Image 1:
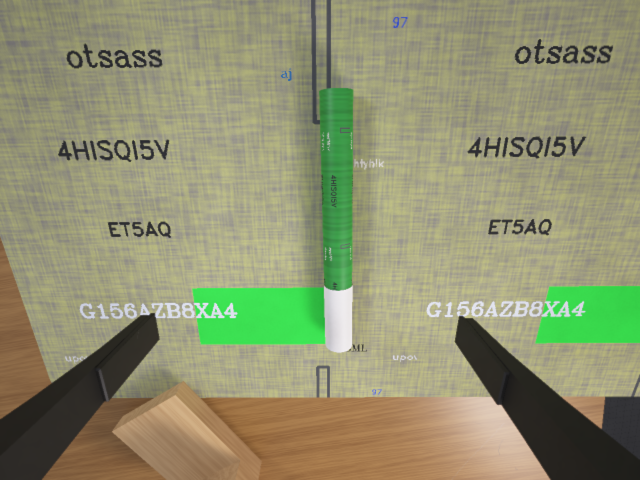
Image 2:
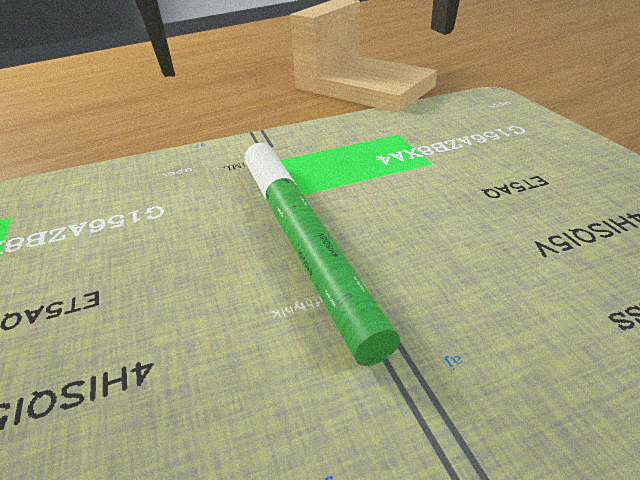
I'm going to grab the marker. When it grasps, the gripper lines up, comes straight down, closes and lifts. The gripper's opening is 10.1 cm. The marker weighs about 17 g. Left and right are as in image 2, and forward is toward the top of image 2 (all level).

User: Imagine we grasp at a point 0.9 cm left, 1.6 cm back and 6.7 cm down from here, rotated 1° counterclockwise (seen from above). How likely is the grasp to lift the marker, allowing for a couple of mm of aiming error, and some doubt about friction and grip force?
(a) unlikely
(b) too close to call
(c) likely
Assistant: c
